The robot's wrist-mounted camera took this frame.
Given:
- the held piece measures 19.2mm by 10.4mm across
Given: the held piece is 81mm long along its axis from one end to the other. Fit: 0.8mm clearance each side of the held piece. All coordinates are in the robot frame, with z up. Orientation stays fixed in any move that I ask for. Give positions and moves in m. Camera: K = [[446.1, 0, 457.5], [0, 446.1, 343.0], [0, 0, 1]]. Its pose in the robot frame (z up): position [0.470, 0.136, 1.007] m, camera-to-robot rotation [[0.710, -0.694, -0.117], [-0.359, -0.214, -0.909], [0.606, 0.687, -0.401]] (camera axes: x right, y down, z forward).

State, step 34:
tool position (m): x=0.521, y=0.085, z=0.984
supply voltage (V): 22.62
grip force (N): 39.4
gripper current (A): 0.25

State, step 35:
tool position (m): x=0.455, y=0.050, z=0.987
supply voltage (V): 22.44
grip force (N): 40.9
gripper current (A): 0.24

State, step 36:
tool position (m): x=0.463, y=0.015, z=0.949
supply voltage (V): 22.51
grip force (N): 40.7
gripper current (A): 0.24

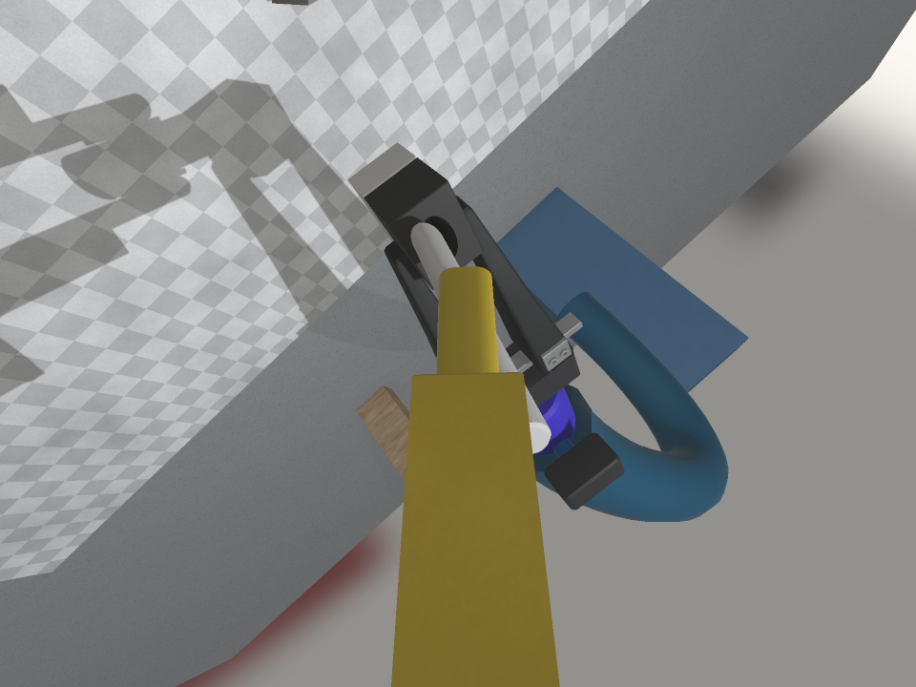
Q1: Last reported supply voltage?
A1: 22.51 V
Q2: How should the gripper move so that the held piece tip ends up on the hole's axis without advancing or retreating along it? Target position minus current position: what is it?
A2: x=0.003, y=-0.006, z=0.002
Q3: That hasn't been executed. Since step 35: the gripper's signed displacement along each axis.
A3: x=0.008, y=-0.035, z=-0.038
